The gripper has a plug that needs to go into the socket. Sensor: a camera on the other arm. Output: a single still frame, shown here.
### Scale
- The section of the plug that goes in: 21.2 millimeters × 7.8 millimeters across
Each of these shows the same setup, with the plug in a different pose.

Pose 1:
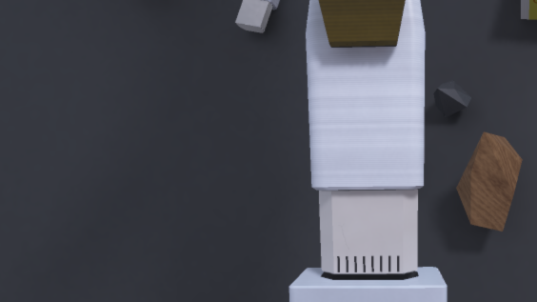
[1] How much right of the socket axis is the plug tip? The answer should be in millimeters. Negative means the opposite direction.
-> 0
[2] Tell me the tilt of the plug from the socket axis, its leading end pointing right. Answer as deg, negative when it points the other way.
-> 0
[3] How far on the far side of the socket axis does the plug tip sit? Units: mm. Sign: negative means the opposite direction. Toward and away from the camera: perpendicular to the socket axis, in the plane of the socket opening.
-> 0
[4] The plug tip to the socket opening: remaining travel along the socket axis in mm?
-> 1 mm

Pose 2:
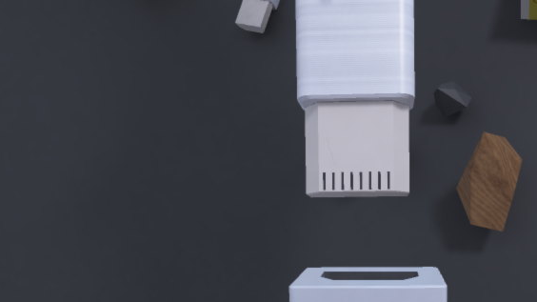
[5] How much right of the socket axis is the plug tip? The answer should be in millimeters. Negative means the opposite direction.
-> -2
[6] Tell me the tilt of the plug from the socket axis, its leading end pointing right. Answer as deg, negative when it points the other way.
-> 0
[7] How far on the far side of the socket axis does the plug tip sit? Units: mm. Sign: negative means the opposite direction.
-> -4
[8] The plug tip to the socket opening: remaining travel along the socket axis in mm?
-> 18 mm

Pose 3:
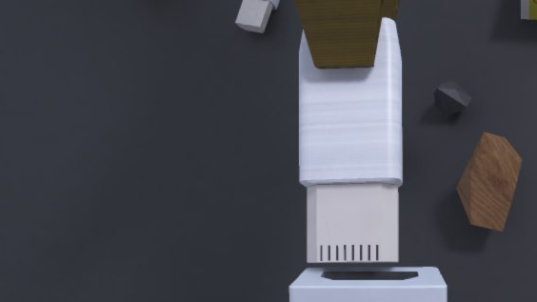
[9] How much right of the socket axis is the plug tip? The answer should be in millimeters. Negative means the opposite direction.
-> -4
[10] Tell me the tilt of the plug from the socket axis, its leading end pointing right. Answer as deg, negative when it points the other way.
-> -1
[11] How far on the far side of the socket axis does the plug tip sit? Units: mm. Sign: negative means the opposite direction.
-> 5
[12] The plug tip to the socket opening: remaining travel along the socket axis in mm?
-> 2 mm

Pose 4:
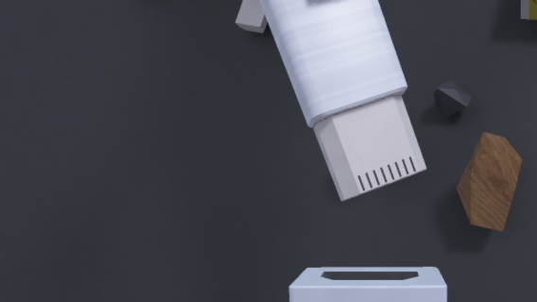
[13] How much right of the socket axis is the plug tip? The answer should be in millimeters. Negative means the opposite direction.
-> 4
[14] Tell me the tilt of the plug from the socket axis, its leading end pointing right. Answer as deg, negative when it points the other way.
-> 20
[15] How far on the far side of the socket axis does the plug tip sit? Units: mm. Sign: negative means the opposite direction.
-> 8
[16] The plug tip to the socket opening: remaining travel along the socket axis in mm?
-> 20 mm

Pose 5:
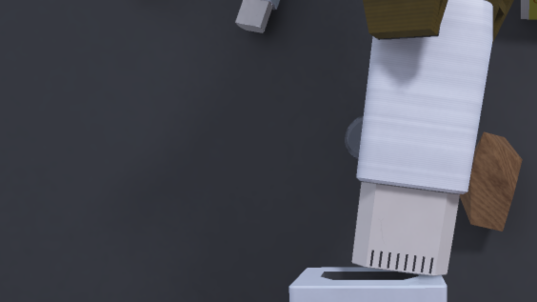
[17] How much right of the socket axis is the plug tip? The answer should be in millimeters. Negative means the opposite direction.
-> 7
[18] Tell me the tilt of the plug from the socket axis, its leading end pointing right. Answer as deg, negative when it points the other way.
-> -8
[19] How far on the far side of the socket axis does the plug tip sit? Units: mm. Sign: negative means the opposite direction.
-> 0
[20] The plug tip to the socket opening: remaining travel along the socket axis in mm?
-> 2 mm

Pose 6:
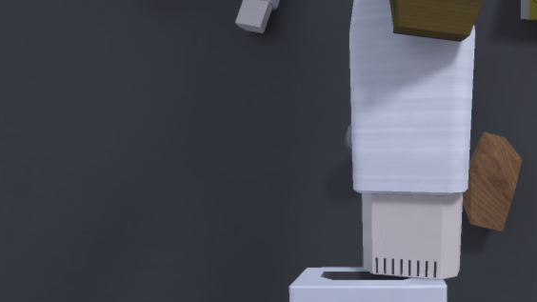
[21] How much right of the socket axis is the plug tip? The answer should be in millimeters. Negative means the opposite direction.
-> 9
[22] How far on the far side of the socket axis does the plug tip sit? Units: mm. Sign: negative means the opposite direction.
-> 0
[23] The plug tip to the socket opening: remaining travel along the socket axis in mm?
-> 1 mm

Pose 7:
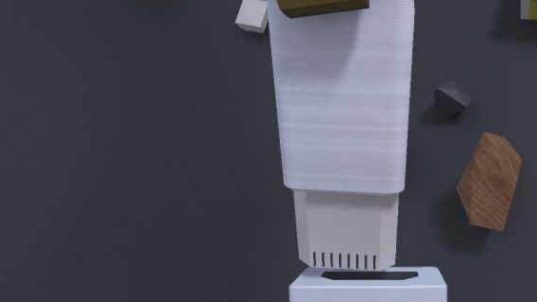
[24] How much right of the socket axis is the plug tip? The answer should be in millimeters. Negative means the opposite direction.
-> -5
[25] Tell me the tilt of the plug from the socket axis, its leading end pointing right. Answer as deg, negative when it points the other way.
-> -1
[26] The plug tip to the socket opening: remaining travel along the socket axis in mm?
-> 3 mm

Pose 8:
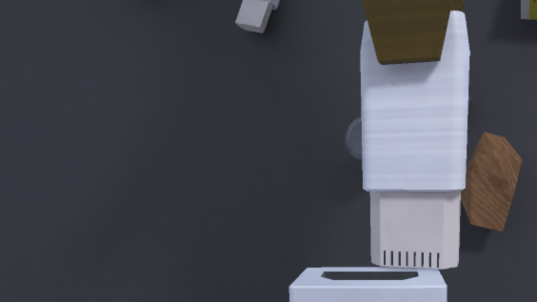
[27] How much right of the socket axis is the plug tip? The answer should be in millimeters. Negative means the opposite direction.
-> 10
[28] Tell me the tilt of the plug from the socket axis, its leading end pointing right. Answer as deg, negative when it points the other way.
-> 0
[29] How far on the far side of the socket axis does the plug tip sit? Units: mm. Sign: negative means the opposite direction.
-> 10
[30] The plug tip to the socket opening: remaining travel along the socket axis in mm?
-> 0 mm
